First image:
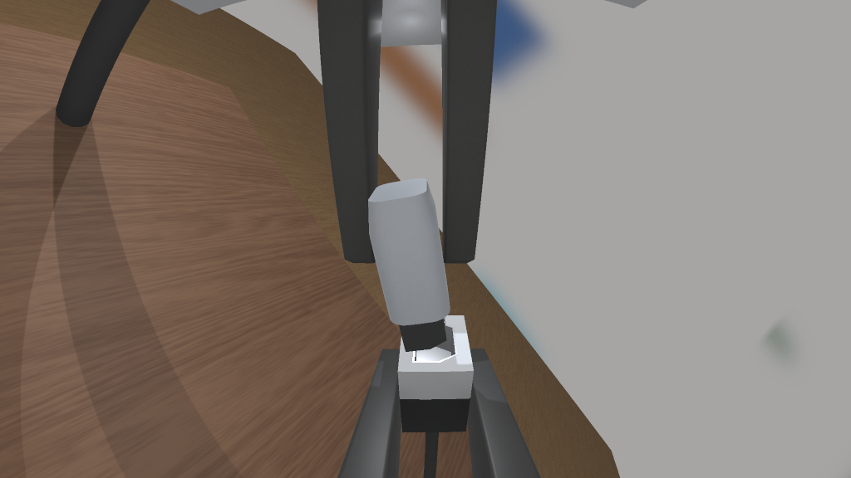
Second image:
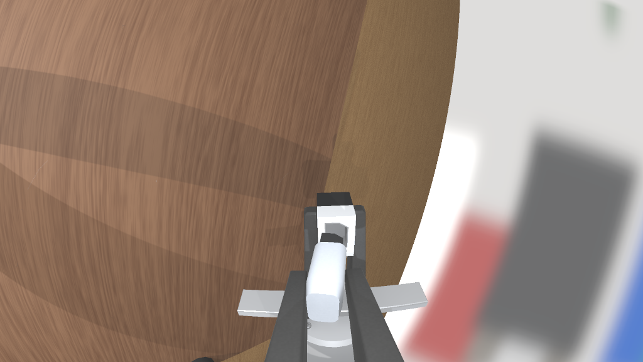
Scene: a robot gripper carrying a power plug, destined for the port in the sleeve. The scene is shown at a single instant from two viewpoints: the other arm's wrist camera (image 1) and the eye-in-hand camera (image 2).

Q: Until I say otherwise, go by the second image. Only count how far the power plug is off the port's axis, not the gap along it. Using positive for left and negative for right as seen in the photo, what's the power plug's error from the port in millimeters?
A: +2 mm
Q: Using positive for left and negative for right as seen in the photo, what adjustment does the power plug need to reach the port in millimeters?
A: -2 mm
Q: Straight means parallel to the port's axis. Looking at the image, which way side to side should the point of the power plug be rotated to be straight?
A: Left
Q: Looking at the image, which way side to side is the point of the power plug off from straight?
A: Right
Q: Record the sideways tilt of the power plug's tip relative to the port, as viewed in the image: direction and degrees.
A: Right, 9°
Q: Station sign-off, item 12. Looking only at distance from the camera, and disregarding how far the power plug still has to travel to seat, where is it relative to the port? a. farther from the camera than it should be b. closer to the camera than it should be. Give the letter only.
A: a
